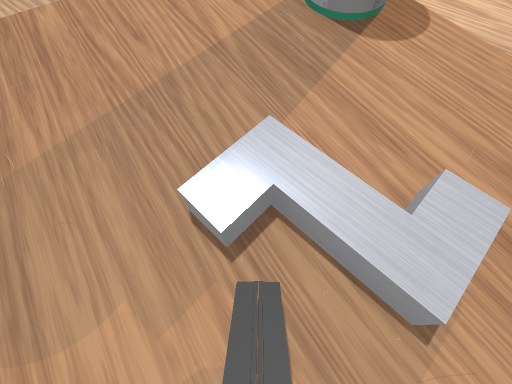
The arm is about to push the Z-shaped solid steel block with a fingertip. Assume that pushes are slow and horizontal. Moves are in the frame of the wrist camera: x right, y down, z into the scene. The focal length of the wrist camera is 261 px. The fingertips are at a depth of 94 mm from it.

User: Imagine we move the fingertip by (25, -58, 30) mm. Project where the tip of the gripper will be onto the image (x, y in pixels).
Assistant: (309, 146)

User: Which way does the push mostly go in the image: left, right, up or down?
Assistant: up

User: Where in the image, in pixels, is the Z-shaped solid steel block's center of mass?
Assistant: (333, 209)

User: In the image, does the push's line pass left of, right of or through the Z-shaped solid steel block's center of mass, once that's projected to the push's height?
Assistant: Left of it

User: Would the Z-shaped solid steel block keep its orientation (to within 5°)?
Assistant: No.
